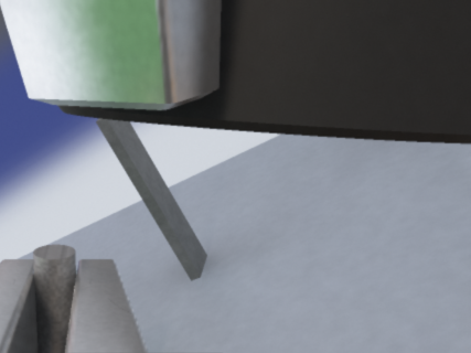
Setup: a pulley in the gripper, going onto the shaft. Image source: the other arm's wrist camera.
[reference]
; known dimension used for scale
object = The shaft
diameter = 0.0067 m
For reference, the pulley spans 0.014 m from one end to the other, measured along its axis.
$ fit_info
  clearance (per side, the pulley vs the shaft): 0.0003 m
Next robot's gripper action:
Swing the pulley's tail end 3 deg left and 5 deg towards the camera, pivoting on its leading end. Move the pulley 2.9 cm left and 1.0 cm away from the camera. Then guide it straight on.
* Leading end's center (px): (265, 123)
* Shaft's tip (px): (54, 251)
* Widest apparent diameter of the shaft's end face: 42 px
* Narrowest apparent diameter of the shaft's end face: 15 px
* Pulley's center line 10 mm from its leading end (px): (277, 37)
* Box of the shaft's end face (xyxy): [33, 244, 75, 259]
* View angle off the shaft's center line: 70 deg
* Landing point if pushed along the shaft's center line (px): (249, 282)
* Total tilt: 6 deg
